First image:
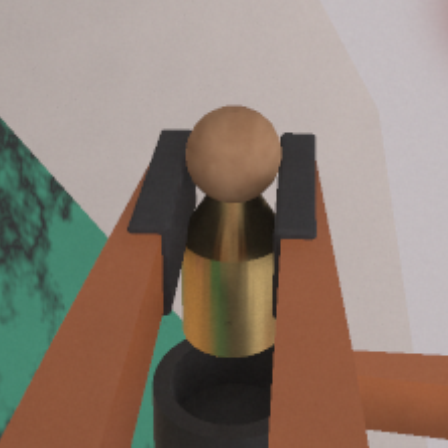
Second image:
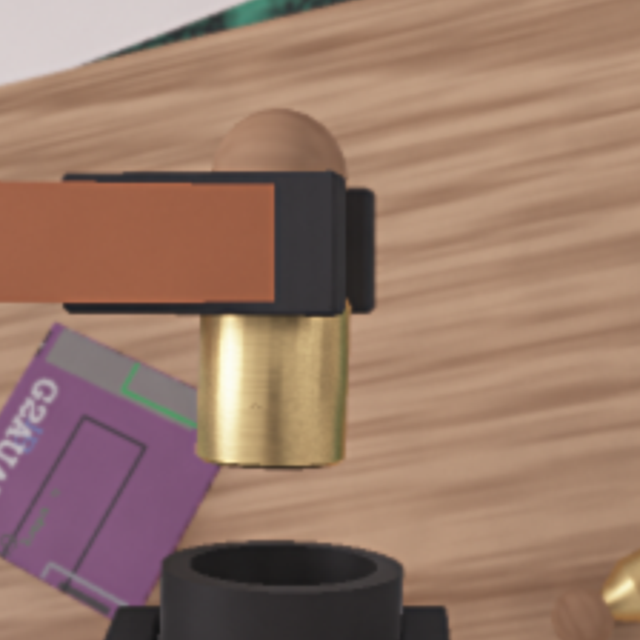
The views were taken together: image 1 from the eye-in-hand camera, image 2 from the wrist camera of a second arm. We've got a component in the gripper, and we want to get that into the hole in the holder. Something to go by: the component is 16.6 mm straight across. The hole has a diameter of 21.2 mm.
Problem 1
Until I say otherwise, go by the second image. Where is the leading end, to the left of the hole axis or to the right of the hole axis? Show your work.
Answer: Leading end at (271, 459), hole at (283, 564)
Gap along the axis ≈ 11.8 mm
Pushed straight in, it lands at (267, 563)
Its miss has a component of 15.6 px left
Scale that way ≈ 8.92 px/mm
Offset = 15.6 / 8.92 = 1.7 mm
Final answer: left
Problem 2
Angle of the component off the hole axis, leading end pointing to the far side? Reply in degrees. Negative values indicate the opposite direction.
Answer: 0
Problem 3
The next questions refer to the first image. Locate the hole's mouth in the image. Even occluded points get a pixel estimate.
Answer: (233, 378)
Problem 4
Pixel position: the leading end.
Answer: (233, 325)
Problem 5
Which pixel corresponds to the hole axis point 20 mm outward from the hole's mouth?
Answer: (233, 275)
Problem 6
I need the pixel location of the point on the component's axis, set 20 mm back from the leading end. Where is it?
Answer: (233, 217)
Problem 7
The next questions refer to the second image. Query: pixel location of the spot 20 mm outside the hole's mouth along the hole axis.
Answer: (289, 386)
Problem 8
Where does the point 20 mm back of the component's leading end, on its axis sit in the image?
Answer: (276, 280)
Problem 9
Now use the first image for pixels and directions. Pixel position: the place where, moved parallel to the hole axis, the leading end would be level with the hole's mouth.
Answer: (233, 386)
